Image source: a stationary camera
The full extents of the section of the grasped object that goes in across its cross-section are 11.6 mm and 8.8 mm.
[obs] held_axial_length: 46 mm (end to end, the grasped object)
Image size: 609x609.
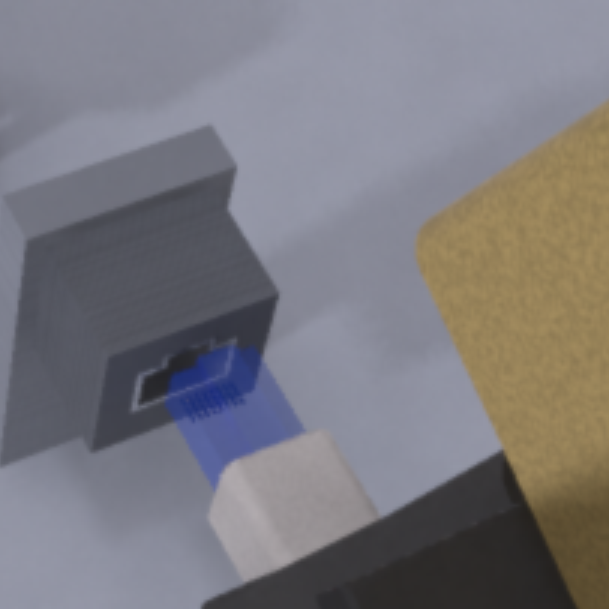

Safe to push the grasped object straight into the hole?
No. Move the grasped object 2.8 mm left and 1.1 mm farther from the camera. Then guide it straight in.
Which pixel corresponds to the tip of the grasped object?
(208, 373)
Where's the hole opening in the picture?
(183, 374)
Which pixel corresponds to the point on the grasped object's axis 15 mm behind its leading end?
(266, 471)
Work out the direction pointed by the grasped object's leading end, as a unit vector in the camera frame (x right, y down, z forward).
[-0.44, -0.72, 0.54]
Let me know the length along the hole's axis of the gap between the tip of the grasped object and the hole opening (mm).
2.0
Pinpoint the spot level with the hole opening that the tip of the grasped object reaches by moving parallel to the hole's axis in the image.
(201, 360)
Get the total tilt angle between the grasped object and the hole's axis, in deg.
0
